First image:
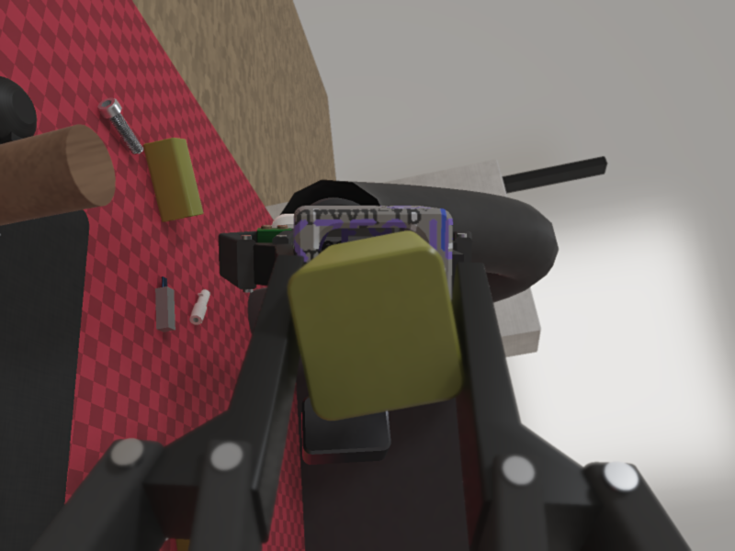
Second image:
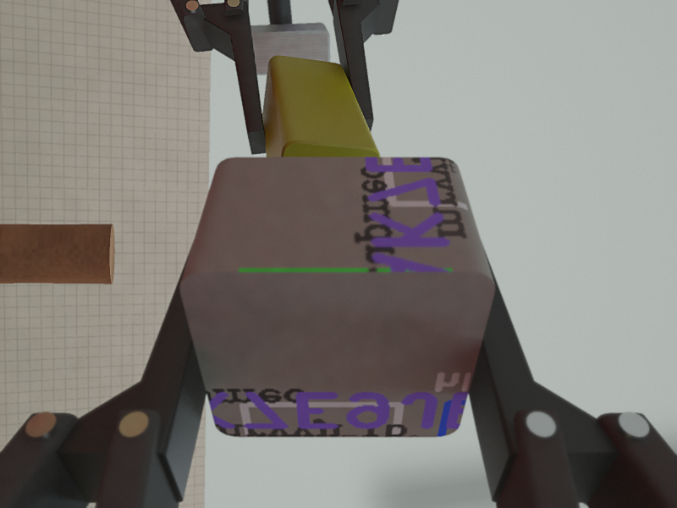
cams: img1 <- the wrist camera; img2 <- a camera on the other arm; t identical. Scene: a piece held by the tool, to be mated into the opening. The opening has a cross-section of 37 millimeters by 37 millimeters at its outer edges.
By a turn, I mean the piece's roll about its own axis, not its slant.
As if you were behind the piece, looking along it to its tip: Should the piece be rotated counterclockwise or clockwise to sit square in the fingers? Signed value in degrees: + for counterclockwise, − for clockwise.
-13

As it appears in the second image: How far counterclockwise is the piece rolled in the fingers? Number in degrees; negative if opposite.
-13

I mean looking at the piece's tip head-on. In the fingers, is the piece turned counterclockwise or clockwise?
clockwise
